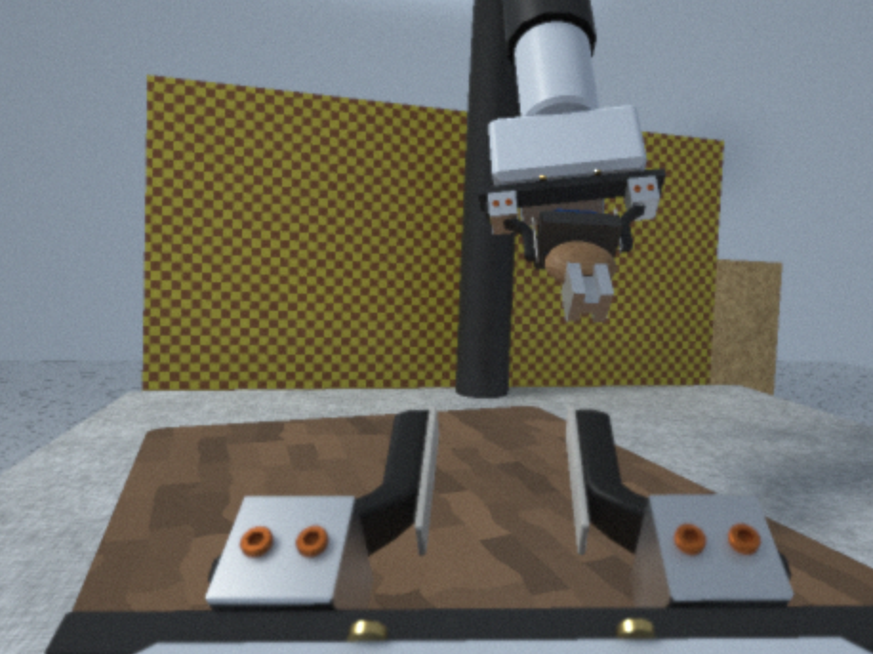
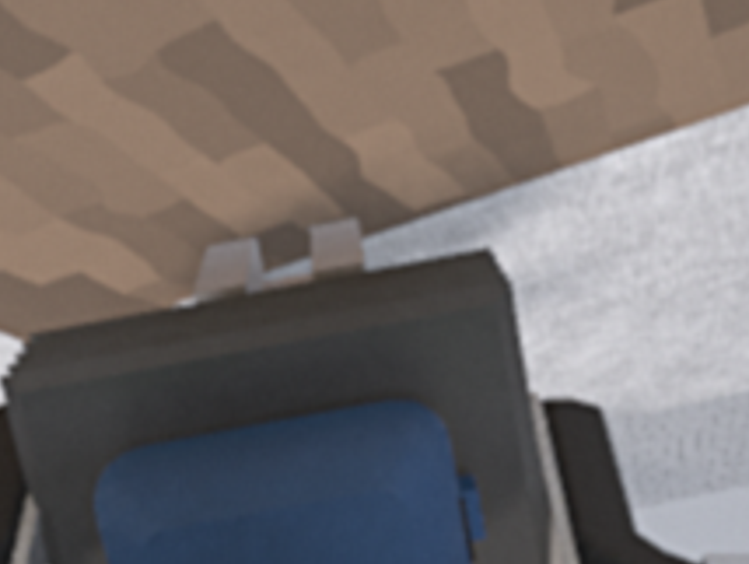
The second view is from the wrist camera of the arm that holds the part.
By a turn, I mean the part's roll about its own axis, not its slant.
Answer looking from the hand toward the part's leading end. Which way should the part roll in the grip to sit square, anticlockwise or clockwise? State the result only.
clockwise
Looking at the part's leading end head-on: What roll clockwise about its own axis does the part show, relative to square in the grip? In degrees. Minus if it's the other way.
11.3
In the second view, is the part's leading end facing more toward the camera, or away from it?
away
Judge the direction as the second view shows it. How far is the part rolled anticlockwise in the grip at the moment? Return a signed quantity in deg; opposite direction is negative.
11.3
